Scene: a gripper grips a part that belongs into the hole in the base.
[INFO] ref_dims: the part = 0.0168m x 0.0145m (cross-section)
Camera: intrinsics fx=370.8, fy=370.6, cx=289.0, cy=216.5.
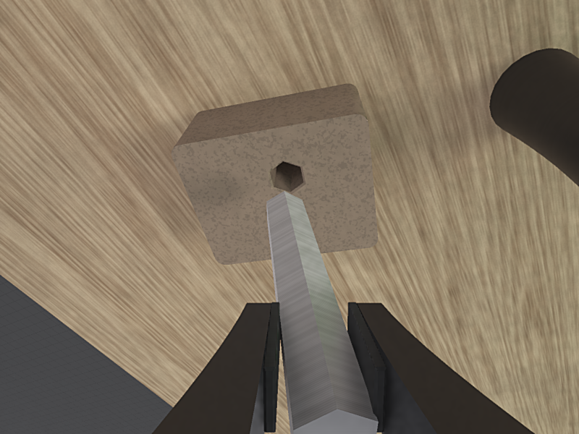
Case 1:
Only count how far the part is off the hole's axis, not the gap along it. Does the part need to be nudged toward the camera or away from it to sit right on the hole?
Away from it
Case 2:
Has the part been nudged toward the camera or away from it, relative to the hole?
Toward it
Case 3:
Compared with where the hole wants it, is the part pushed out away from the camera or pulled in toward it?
Pulled in
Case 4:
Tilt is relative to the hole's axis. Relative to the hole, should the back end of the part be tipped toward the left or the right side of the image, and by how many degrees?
Toward the left side, 7 degrees
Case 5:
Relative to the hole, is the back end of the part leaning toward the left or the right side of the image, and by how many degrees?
Toward the right side, 7 degrees
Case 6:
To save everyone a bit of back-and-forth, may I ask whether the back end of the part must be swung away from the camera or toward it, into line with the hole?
Away
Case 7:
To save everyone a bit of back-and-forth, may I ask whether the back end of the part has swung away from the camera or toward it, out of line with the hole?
Toward
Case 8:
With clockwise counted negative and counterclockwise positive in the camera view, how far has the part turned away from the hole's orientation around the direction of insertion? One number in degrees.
-11°
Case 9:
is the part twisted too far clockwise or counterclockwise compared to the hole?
clockwise
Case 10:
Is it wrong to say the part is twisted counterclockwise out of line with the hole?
Yes
